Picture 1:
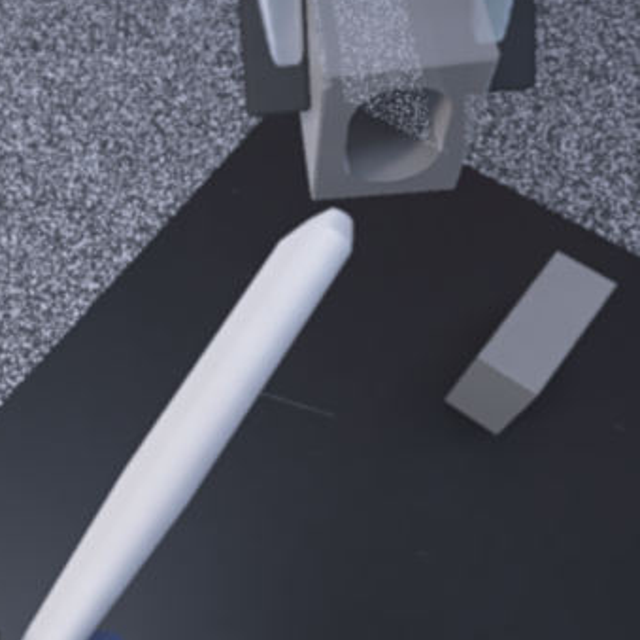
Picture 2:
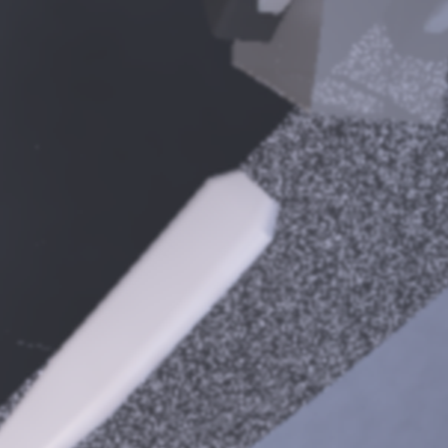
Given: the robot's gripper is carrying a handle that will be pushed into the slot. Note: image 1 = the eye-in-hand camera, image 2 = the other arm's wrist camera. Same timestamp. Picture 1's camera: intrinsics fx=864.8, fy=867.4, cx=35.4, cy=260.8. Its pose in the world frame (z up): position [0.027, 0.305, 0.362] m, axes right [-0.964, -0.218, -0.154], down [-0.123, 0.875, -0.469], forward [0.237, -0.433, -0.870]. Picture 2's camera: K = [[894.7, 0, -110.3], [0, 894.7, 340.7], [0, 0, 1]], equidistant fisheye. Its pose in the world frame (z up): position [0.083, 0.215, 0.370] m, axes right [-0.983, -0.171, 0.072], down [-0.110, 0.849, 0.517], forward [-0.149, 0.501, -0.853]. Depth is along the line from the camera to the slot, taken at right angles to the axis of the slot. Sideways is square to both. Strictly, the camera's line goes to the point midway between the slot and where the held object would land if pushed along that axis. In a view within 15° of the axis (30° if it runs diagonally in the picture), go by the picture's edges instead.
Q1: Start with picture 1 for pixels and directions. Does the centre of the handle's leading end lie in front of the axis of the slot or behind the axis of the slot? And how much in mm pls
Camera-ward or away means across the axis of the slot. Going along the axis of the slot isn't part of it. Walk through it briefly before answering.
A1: Picture 1: leading end at (329, 222), slot at (394, 138)
Picture 2: leading end at (259, 187), slot at (329, 91)
Let g be the gap along the axis, d the offset away from picture 1's camera, and s the offset to the right in picture 1
s ≈ -9.5 mm
In picture 1 it looks 8.7 mm out along the axis: 0.81 g + 0.58 d + 0.03 s = 8.7
In picture 2 it looks 14.9 mm out along the axis: 0.98 g - 0.18 d - 0.06 s = 14.9
Solving: g = 13.9 mm, d = -3.9 mm
So: 3.9 mm in front

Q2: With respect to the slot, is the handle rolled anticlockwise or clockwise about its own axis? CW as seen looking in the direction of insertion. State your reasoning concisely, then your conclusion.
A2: Across its leading end, its midline runs from (319, 214) to (339, 230)
Matched to the slot, that would run from (317, 217) to (341, 228)
So it's rolled about 29° clockwise
So: Clockwise

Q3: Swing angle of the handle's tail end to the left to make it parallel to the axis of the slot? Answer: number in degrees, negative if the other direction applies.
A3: -34

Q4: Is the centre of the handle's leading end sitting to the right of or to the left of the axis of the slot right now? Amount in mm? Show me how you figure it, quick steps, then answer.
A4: Leading end at (329, 222), slot at (394, 138)
Gap along the axis ≈ 13.9 mm
Pushed straight in, it lands at (317, 135)
Its miss has a component of 76.1 px to the left
Scale that way ≈ 8.01 px/mm
Offset = 76.1 / 8.01 = 9.5 mm
So: 9.5 mm left
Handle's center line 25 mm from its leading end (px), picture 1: (224, 381)
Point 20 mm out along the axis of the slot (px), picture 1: (420, 268)
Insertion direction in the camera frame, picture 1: [0.05, -0.87, 0.49]
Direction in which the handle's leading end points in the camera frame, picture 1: [0.59, -0.76, 0.26]
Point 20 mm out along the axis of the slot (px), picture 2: (308, 223)
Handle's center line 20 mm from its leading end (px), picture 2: (168, 290)
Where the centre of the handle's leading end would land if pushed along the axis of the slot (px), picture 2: (272, 90)

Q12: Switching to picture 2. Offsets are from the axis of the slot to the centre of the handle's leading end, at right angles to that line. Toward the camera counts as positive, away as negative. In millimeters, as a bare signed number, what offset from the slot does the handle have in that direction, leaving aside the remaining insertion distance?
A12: 6.6

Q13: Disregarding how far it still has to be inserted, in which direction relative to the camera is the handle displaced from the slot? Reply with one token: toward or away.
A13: toward
